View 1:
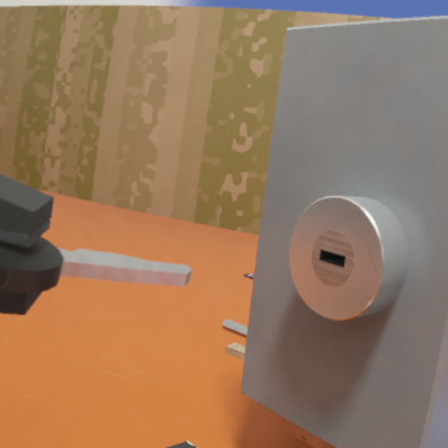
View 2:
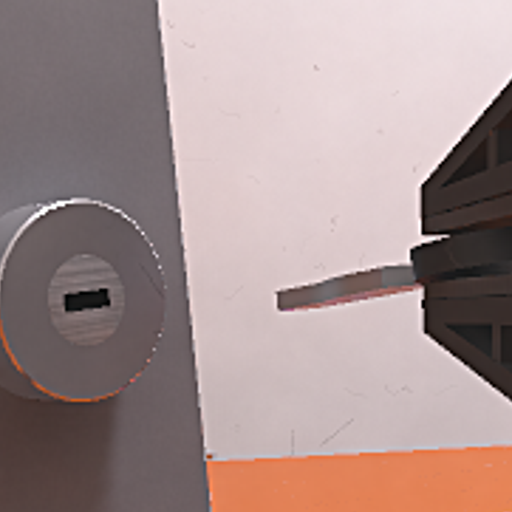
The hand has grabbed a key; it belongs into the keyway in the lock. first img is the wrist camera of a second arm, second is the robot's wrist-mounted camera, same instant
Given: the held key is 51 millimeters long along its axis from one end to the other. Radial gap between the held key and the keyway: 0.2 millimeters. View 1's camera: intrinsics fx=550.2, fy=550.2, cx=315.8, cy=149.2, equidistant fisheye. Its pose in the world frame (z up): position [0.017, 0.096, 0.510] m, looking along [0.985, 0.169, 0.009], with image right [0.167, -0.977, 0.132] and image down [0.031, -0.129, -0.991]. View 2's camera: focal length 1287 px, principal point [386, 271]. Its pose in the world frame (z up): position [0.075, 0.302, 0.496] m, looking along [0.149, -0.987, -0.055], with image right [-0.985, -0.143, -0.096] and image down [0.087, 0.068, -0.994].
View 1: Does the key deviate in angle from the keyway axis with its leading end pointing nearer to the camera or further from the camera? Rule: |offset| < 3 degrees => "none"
none

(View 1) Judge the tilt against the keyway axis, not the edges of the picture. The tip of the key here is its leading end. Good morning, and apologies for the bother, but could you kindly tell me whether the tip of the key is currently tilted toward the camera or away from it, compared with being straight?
Away

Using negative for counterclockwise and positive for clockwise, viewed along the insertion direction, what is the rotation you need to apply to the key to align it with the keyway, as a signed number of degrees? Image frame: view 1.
-7°

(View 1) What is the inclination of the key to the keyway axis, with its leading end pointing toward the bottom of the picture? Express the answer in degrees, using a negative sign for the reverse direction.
6

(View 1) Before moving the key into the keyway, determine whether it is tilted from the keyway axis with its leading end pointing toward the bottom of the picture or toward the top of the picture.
Down
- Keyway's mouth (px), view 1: [332, 258]
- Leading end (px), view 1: [187, 273]
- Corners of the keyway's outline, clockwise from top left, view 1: [320, 249], [345, 256], [344, 267], [319, 260]
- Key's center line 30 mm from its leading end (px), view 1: [42, 257]
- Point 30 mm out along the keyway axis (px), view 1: [238, 264]
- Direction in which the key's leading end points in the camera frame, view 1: [0.66, 0.21, 0.72]
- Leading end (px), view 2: [283, 301]
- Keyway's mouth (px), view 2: [86, 300]
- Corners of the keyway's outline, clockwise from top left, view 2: [62, 294], [108, 287], [110, 306], [64, 313]
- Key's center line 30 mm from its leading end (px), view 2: [455, 267]
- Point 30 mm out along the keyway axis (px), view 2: [212, 296]
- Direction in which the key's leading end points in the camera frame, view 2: [-0.73, 0.15, 0.67]
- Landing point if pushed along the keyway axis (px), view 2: [92, 306]
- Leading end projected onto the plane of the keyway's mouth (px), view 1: [334, 263]
